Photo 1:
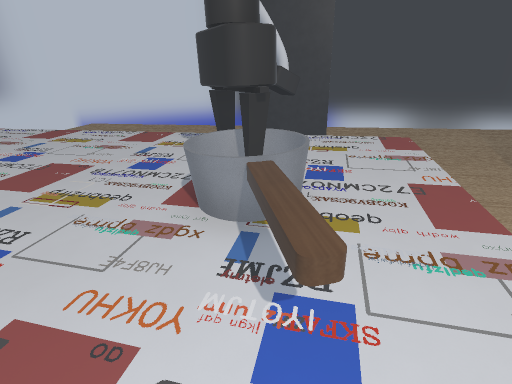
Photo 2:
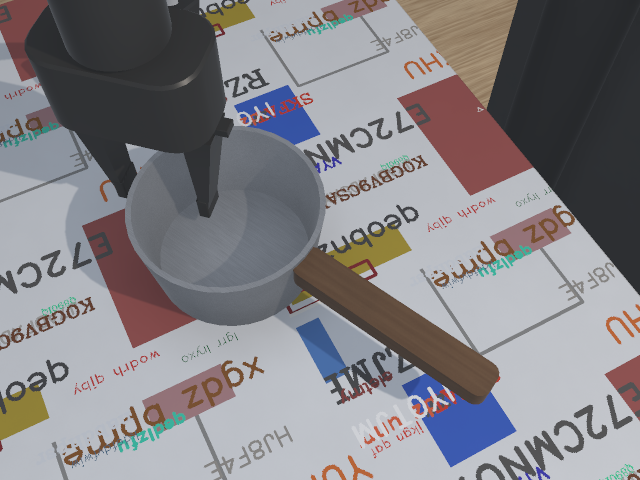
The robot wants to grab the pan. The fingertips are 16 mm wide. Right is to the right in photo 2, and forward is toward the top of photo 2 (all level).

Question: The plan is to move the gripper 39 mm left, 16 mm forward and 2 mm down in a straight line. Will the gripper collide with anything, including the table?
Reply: Yes.
